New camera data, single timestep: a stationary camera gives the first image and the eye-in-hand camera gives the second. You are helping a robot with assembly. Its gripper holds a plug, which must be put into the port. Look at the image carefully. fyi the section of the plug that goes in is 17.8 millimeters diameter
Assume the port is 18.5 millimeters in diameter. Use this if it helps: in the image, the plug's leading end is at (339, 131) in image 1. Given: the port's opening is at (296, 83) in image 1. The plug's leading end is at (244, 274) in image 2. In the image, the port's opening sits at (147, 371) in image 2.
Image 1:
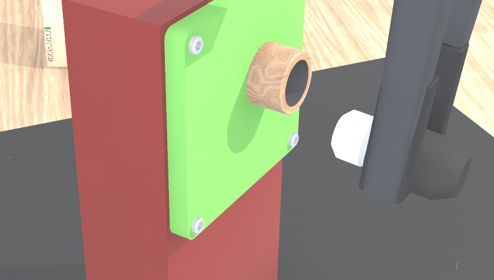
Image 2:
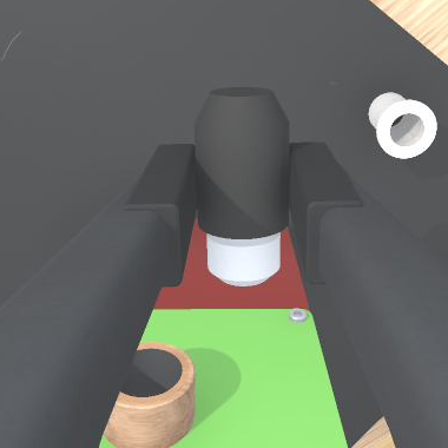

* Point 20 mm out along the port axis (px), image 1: (344, 97)
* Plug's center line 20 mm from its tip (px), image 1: (392, 151)
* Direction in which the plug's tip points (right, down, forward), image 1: [-0.87, -0.34, 0.35]
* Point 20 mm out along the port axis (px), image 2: (145, 307)
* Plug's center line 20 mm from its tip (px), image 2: (243, 197)
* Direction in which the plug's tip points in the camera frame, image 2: [0.01, 0.96, 0.28]
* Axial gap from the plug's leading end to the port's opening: 30 mm
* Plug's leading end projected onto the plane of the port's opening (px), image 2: (240, 371)
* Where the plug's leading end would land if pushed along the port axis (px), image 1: (264, 108)
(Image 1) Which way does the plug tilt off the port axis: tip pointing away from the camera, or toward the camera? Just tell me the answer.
Toward
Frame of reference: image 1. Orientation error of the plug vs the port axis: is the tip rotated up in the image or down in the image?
Up
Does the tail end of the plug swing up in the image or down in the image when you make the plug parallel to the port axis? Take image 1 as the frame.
Up
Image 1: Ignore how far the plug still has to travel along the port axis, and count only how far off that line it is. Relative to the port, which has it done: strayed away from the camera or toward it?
toward
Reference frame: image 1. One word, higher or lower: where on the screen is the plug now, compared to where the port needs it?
lower
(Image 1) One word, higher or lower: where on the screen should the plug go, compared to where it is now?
higher
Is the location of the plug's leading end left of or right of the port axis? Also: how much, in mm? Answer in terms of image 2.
Right, 24 mm
